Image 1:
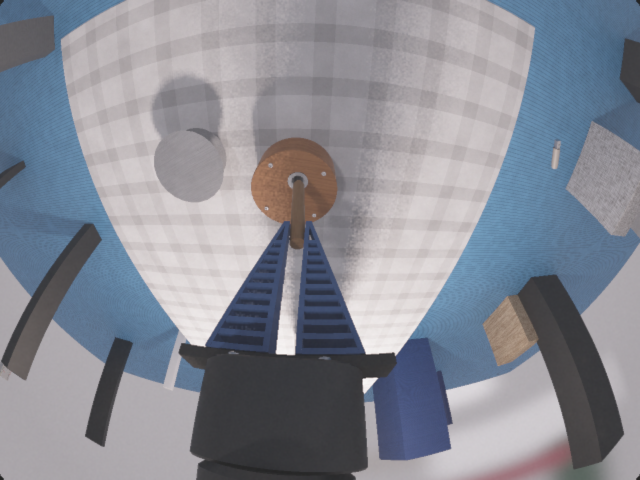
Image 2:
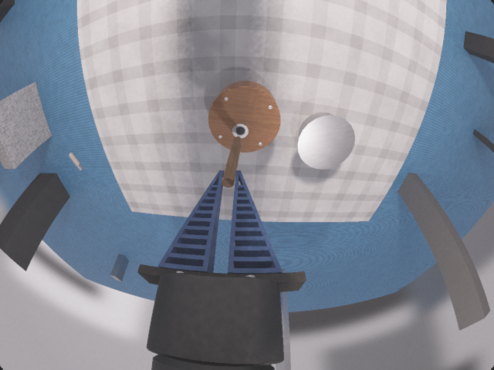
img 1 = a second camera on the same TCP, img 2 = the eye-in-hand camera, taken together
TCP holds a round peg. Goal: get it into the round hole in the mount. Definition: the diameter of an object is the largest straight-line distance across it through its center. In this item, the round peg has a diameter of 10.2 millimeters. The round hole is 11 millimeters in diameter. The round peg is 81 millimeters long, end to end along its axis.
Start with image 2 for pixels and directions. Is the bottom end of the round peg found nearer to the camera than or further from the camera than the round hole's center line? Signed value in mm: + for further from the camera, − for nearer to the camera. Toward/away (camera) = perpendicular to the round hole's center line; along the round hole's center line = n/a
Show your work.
Image 2: leading end at [238, 138], round hole at [240, 131]
Image 1: leading end at [298, 182], round hole at [297, 181]
Let g be the gap along the axis, d the offset away from image 2's camera, and s the offset to the right in image 2
s ≈ -1.1 mm
In image 2 it looks 8.5 mm out along the axis: 0.42 g + 0.91 d + 0.01 s = 8.5
In image 1 it looks 0.9 mm out along the axis: 0.47 g - 0.88 d + 0.03 s = 0.9
Solving: g = 10.5 mm, d = 4.5 mm
Answer: 4.5
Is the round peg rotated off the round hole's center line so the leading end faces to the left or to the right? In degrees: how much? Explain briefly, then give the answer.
Leading end at [238, 138]
50 mm back along its center line: [232, 161]
If it were straight, that would be at [235, 162]
The difference has a component of 2.5 px to the left
At about 1.07 px/mm, that's 2.5 / 1.07 = 2.3 mm
Its tail end leans asin(2.3 / 50) = 3° that way, so its leading end points to the right
Answer: Right, 3°
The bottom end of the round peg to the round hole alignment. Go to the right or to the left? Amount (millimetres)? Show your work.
Leading end at [238, 138], round hole at [240, 131]
Gap along the axis ≈ 10.5 mm
Pushed straight in, it lands at [238, 134]
Its miss has a component of 0.9 px to the left
Scale that way ≈ 0.84 px/mm
Offset = 0.9 / 0.84 = 1.1 mm
Answer: Right, 1.1 mm
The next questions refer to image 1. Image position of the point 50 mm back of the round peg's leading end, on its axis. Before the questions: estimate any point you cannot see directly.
[297, 215]
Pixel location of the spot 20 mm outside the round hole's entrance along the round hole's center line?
[296, 192]
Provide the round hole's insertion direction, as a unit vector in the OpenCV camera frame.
[-0.01, -0.66, 0.75]
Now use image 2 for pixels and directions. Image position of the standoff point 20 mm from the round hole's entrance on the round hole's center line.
[239, 138]
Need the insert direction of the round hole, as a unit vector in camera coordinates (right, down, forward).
[0.02, -0.65, 0.76]
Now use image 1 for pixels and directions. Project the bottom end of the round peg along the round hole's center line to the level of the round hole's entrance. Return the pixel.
[299, 177]
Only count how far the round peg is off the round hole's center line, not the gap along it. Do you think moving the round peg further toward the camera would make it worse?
Yes
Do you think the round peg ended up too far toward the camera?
Yes
